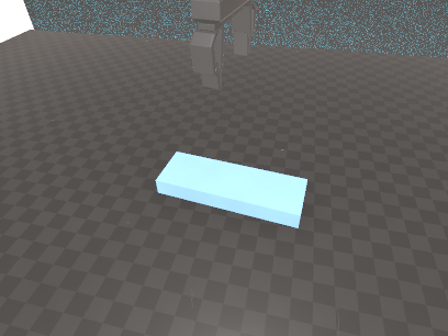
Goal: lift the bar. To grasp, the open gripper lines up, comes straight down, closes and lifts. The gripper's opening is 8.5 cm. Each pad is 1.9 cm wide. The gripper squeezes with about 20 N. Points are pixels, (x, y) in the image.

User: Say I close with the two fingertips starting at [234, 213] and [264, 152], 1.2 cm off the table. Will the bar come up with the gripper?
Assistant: Yes.
